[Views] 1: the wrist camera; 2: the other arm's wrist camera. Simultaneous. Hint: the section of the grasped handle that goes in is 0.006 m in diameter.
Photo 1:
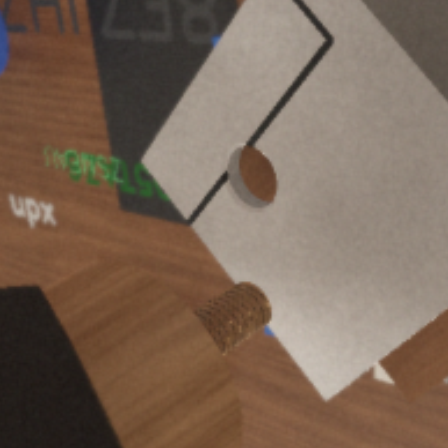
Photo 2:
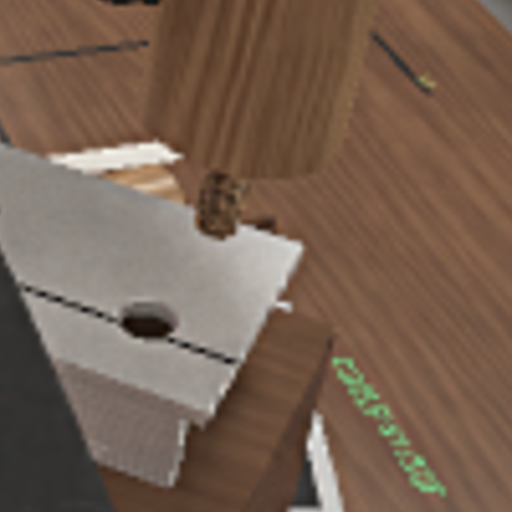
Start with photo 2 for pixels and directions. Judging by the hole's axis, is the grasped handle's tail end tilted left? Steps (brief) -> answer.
Tip at (215, 227)
30 mm back along its center line: (260, 30)
If it were straight, that would be at (249, 31)
The difference has a component of 11.0 px right
At about 8.2 px/mm, that's 11.0 / 8.2 = 1.3 mm
Its tail end leans asin(1.3 / 30) = 2° that way, so its tip points left
Answer: No
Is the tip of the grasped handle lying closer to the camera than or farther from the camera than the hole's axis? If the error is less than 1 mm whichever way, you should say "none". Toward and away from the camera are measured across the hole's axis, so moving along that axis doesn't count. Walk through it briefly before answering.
Photo 2: tip at (215, 227), hole at (147, 318)
Photo 1: tip at (253, 303), hole at (249, 178)
Let g be the gap along the axis, d the offset away from photo 2's camera, and s the offset to the right in photo 2
s ≈ 6.7 mm
In photo 2 it looks 13.2 mm out along the axis: 0.77 g + 0.64 d - 0.01 s = 13.2
In photo 1 it looks 5.6 mm out along the axis: 0.73 g - 0.38 d + 0.57 s = 5.6
Solving: g = 8.1 mm, d = 10.9 mm
Answer: Farther
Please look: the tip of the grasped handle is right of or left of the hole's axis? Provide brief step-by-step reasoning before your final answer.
Tip at (215, 227), hole at (147, 318)
Gap along the axis ≈ 8.1 mm
Pushed straight in, it lands at (206, 275)
Its miss has a component of 51.0 px right
Scale that way ≈ 7.58 px/mm
Offset = 51.0 / 7.58 = 6.7 mm
Answer: Right
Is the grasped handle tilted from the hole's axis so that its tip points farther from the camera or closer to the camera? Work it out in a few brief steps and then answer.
If it were straight, the grasped handle would be seen about 54° from end-on
It's seen about 55° from end-on
Its tail end leans 55 - 54 = 1° farther from the camera, so its tip points closer to the camera
Answer: Closer
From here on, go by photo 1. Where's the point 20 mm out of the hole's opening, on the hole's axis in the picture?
(124, 239)
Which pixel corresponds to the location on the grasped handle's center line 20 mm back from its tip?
(126, 387)
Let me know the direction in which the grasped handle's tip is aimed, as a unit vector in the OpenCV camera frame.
[0.73, -0.46, 0.51]
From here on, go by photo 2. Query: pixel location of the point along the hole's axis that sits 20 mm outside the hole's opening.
(167, 193)
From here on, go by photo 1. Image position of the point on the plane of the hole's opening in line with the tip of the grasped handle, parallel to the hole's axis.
(298, 276)
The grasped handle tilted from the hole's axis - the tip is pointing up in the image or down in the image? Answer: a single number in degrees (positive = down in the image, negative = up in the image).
-3
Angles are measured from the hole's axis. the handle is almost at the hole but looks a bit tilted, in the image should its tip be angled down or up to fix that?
its tip should be angled down.
